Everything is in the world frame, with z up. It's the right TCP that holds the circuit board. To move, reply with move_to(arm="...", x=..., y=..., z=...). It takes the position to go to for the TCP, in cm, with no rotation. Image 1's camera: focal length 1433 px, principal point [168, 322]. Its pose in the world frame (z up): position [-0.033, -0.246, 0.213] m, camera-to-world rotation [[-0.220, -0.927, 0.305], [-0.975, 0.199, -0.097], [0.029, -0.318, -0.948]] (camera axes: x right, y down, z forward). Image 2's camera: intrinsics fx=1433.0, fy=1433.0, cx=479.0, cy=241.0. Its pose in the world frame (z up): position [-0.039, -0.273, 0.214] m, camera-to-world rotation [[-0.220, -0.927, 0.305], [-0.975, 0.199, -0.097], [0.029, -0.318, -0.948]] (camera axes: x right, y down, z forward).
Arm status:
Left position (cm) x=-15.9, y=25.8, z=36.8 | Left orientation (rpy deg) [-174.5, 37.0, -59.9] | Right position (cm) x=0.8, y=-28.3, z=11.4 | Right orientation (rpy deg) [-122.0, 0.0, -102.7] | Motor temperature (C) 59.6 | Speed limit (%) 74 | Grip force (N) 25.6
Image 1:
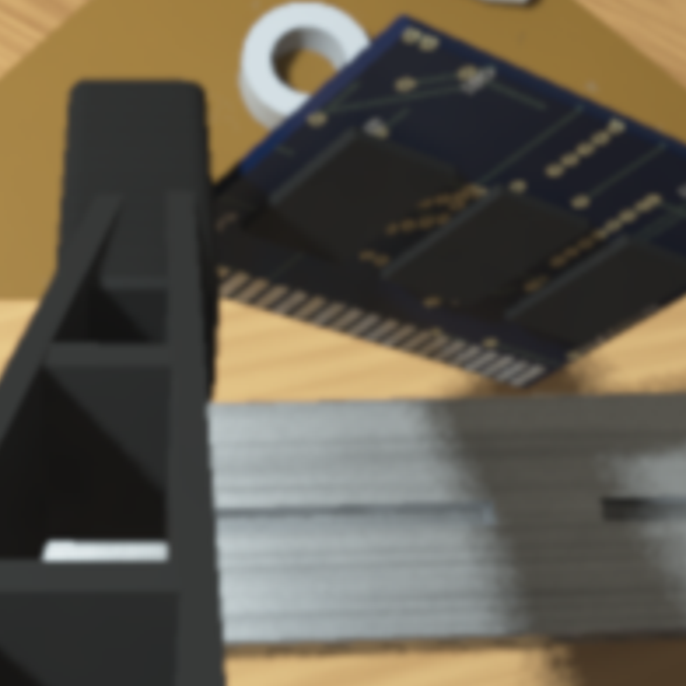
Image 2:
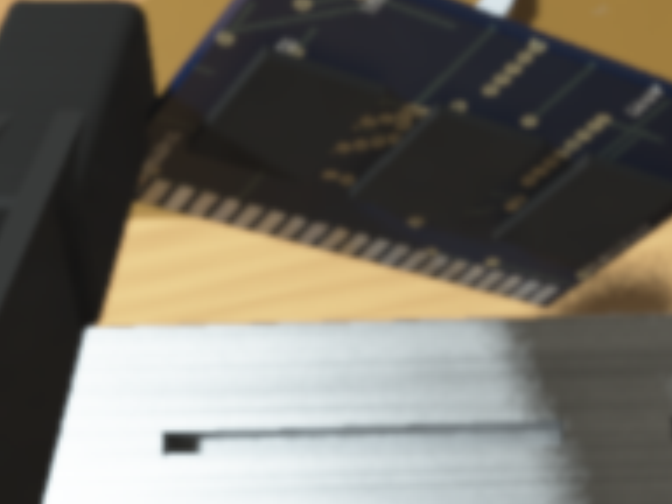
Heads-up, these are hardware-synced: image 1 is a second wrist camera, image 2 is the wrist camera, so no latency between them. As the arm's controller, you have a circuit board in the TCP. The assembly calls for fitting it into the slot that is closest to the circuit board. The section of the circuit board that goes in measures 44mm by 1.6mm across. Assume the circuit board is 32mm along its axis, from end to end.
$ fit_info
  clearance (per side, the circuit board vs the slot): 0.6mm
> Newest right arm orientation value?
[-122.0, 0.0, -102.7]
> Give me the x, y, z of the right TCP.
x=0.8, y=-28.3, z=11.4
